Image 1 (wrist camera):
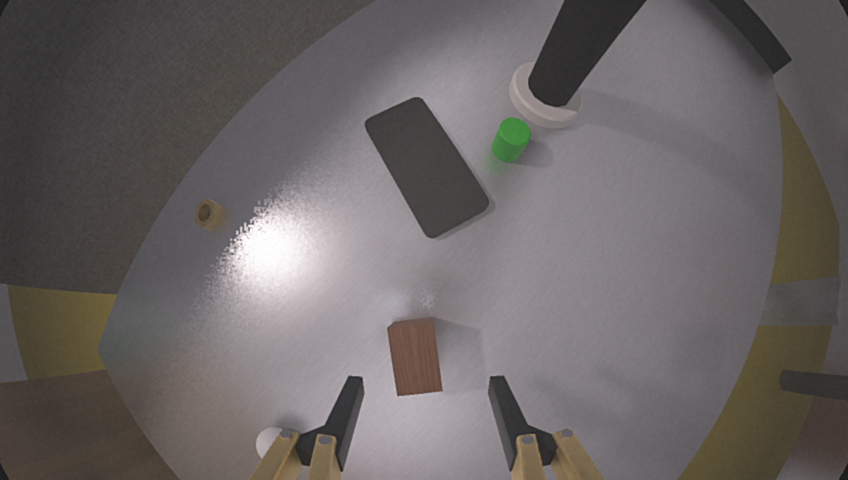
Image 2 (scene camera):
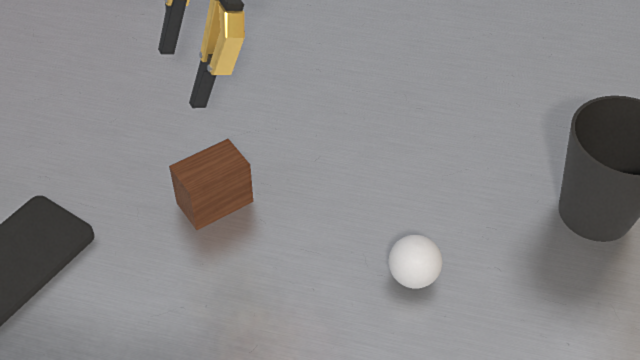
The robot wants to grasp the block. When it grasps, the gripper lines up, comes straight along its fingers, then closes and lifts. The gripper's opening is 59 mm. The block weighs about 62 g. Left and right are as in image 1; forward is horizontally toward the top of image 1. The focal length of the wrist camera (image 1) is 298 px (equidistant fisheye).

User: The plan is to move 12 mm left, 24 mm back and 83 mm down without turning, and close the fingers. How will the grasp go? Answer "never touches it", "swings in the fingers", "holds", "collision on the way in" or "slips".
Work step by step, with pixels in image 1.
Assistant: Open fingertips: (371, 380) and (449, 381)
Their height above the table: 61 mm
Way in: clear.
Between the pads: nothing. They close 10 mm short of it.
Answer: never touches it

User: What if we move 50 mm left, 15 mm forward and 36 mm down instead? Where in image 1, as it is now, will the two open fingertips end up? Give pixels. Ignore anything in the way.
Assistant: (297, 337) and (391, 343)

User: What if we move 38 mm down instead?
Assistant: (376, 366) and (475, 366)
